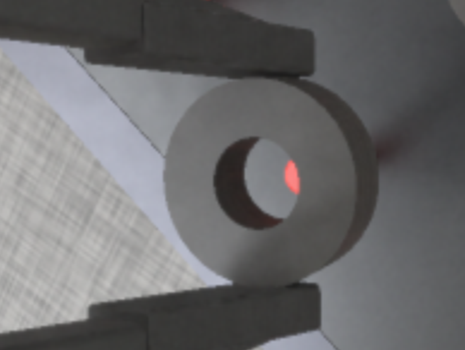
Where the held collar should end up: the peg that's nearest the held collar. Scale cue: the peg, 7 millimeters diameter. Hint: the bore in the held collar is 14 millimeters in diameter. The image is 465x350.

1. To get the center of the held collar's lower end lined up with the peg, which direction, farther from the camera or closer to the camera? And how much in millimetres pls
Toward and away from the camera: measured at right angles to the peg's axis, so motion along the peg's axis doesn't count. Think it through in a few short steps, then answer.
Leading end at (284, 175), peg at (301, 175)
Gap along the axis ≈ 18.9 mm
Pushed straight on, it lands at (325, 164)
Its miss has a component of 25.9 px closer to the camera
Scale that way ≈ 5.22 px/mm
Offset = 25.9 / 5.22 = 5.0 mm
=> farther, 5.0 mm
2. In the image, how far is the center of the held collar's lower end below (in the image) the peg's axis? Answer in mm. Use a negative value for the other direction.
-0.8
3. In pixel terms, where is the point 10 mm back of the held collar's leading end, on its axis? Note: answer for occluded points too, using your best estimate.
(258, 182)
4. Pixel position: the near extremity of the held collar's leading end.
(375, 149)
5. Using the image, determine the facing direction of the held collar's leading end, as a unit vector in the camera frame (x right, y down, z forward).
[0.45, -0.07, 0.89]
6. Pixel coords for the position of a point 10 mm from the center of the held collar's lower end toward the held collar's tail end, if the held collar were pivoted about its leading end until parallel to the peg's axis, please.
(258, 182)
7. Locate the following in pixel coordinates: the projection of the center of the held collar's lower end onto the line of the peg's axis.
(258, 188)
